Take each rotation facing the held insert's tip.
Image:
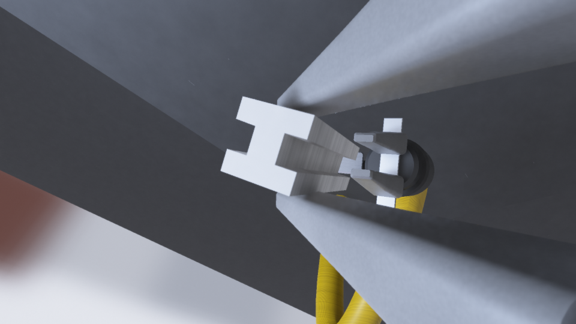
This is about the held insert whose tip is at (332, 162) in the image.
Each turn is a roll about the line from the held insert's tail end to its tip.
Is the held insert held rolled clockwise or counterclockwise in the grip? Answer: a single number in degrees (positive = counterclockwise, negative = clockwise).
16
